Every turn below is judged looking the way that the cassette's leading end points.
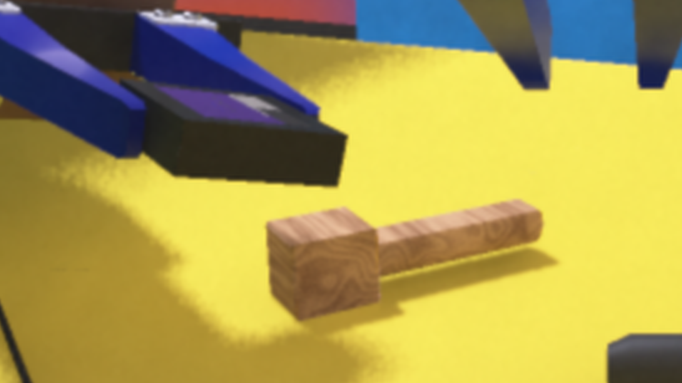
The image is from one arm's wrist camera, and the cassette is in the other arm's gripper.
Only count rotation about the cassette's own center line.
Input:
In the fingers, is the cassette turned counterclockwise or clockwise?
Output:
Counterclockwise
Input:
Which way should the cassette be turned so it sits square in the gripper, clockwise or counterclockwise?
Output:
Clockwise
